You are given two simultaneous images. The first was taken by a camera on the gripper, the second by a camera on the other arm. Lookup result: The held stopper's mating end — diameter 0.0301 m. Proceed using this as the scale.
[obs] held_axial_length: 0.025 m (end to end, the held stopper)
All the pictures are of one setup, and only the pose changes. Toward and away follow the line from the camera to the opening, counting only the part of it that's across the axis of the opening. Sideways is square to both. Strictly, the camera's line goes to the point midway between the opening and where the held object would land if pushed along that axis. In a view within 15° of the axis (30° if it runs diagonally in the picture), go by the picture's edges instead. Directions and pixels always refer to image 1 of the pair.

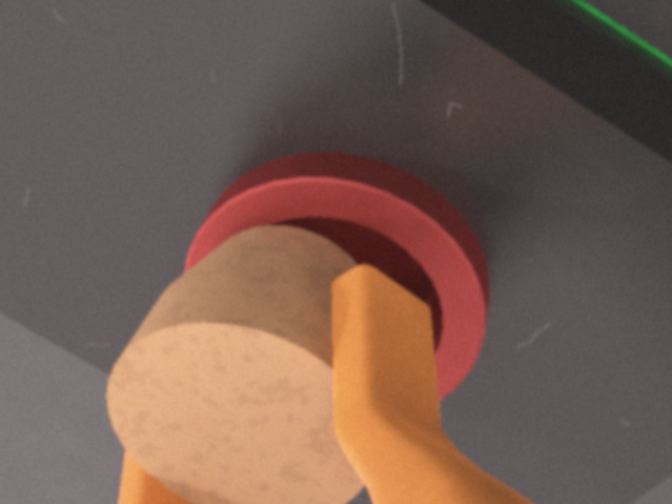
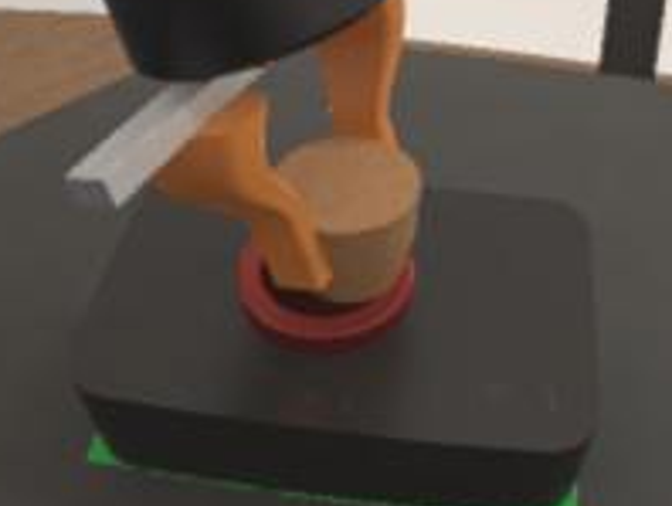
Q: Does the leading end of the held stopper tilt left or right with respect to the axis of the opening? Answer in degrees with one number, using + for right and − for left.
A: -1

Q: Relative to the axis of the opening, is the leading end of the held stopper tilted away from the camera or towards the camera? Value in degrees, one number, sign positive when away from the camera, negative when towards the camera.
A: -1

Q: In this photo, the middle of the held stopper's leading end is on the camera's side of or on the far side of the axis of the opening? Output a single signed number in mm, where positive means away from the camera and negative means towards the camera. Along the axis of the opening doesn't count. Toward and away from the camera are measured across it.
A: -0.6

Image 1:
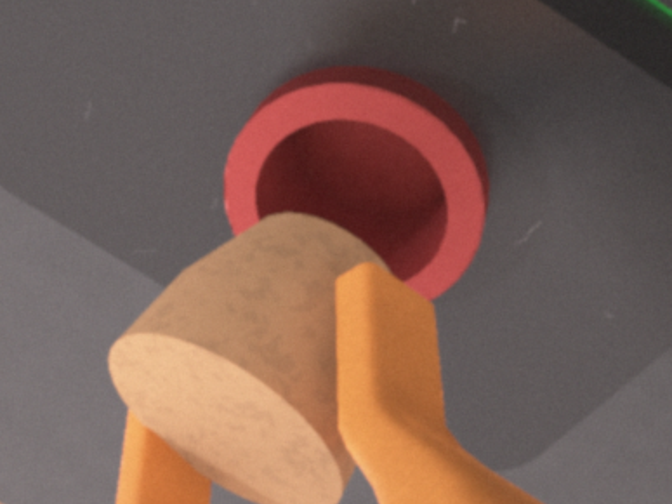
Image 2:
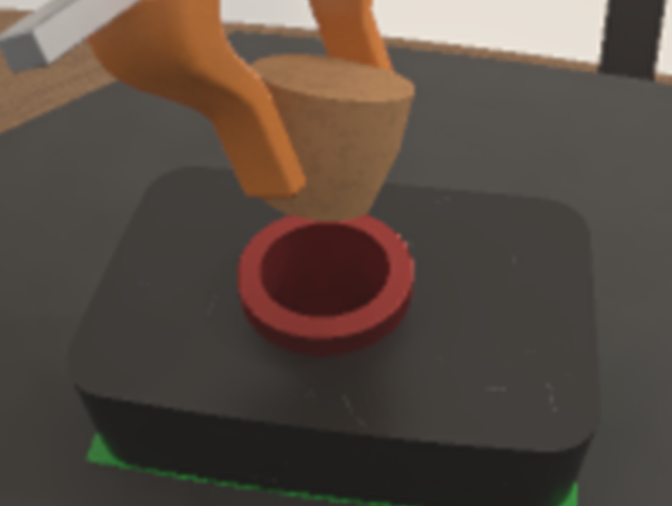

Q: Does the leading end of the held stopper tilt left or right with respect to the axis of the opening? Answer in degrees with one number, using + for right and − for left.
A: 10

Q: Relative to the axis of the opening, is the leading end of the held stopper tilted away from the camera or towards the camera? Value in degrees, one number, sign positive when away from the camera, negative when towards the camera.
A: -18

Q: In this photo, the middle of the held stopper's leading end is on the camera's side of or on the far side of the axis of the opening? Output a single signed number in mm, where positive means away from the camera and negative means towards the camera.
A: -6.3

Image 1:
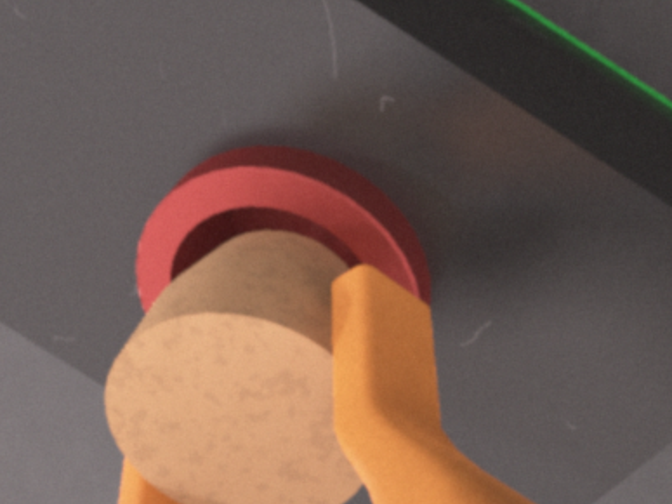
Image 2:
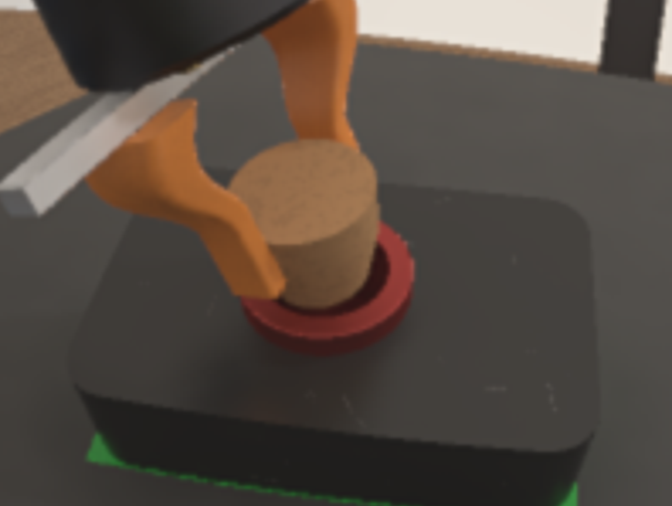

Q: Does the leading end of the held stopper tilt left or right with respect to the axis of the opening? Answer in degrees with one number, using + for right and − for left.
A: -6

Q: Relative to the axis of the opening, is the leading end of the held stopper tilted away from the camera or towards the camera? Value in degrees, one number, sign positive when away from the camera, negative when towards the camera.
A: 3

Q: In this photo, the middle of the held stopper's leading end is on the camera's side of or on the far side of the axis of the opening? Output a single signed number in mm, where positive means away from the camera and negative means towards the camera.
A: -2.0
